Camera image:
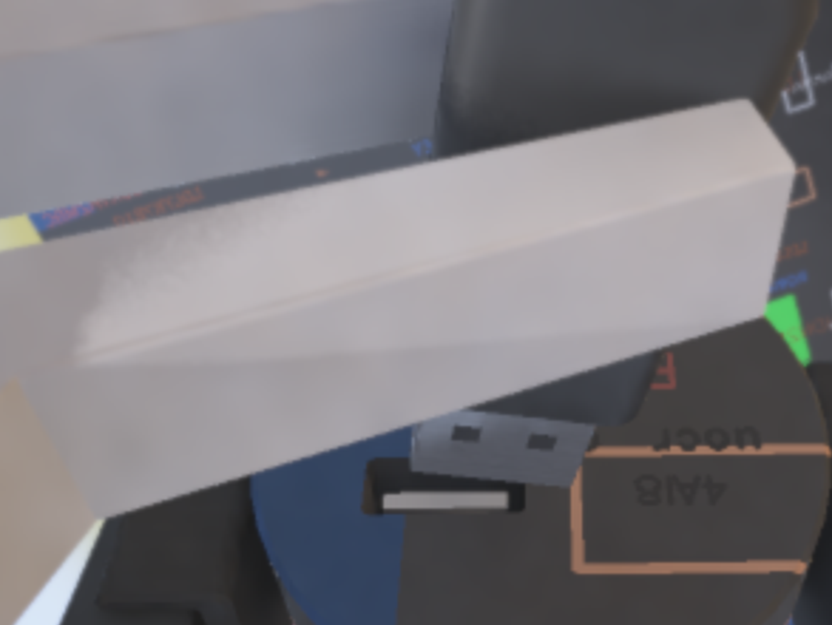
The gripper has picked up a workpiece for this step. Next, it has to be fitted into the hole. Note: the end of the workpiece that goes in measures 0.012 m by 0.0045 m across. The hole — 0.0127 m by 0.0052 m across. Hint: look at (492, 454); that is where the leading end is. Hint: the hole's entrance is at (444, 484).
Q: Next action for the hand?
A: Swing the workpiece's back end 11° left and 3° away from the camera, pivoting on its leading end. Shift the workpiece 3.8 mm left and 1.5 mm away from the camera. Then guide it straight in.
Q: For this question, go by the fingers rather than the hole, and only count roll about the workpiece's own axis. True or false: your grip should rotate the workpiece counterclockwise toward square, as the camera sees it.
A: True
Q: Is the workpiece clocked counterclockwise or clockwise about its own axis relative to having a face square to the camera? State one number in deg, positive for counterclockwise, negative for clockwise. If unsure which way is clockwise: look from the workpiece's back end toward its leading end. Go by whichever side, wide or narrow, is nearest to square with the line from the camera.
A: 12
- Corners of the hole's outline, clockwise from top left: (366, 458), (526, 456), (525, 512), (359, 515)
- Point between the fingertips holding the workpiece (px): (680, 97)
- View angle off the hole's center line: 33°
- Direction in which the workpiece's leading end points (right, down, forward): [-0.20, 0.66, 0.73]
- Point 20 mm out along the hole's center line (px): (423, 316)
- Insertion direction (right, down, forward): [-0.01, 0.69, 0.73]
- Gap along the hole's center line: 5.6 mm
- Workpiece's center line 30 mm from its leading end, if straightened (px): (471, 139)
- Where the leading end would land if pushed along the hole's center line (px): (495, 496)
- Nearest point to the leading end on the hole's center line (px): (439, 443)
